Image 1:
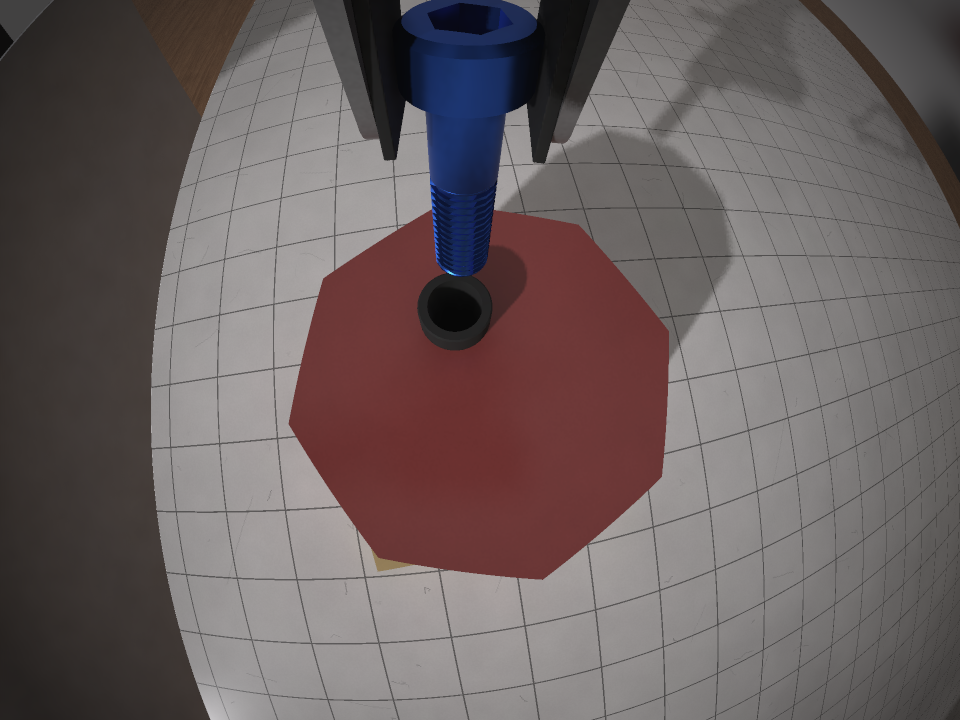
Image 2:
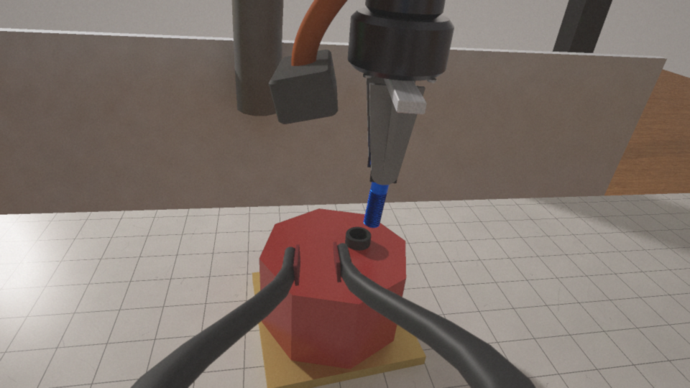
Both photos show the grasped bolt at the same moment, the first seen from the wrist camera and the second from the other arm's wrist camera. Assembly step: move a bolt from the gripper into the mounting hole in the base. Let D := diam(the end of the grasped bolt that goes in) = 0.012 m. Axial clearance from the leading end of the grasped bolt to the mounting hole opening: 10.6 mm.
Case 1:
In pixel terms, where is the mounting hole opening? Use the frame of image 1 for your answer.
x=454, y=305

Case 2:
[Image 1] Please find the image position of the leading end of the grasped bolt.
x=461, y=255

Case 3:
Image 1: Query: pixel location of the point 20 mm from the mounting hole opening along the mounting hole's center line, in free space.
x=453, y=268

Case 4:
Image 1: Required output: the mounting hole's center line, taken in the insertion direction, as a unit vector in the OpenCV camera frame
[-0.05, 0.24, 0.97]

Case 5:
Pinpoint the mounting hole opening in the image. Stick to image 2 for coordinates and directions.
x=358, y=233

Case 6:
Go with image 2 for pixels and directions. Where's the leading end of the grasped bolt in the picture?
x=371, y=223

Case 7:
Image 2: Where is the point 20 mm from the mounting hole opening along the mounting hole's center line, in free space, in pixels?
x=361, y=210

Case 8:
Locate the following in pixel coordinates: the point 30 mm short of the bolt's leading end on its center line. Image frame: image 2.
x=379, y=186

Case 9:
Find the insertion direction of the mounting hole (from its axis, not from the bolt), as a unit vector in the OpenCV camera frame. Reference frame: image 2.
[-0.07, 0.86, 0.51]

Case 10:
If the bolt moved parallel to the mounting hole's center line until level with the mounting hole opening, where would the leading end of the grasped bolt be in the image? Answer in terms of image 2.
x=369, y=235

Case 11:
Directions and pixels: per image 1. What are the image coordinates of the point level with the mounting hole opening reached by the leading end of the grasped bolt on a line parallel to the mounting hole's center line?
x=461, y=275

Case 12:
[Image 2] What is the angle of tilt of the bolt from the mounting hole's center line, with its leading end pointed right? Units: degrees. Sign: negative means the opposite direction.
-4.2

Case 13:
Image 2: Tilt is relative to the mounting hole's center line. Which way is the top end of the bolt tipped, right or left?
It's tipped right.

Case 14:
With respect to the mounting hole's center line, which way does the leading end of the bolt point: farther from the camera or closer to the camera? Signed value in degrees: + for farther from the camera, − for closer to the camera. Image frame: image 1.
-4.2

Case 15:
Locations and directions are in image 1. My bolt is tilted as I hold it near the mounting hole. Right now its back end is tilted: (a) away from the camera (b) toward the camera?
a
